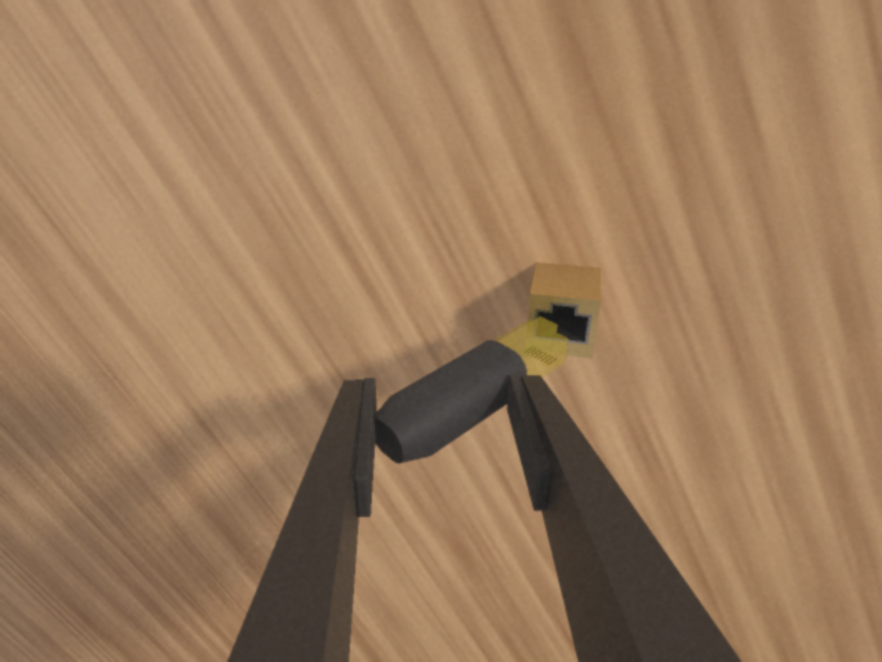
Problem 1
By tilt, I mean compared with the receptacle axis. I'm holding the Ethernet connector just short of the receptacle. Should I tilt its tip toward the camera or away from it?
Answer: Away from the camera.
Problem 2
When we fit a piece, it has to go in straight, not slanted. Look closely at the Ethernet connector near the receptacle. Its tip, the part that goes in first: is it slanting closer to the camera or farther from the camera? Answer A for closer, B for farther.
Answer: A
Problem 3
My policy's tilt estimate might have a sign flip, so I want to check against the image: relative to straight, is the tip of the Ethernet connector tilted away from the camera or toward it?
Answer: The tip is tilted toward the camera.
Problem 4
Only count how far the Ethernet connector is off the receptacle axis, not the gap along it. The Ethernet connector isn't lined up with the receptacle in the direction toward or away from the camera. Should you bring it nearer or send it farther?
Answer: Nearer
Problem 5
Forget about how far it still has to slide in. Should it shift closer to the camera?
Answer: Yes
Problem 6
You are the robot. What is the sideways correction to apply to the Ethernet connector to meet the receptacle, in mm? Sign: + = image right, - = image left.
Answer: +3 mm
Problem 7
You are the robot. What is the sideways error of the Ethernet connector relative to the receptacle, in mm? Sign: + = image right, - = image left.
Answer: -3 mm
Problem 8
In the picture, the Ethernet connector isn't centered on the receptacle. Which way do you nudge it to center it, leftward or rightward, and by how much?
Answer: Rightward, 3 mm
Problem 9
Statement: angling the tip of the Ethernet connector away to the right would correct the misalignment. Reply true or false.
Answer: false
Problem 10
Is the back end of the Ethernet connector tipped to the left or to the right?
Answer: left
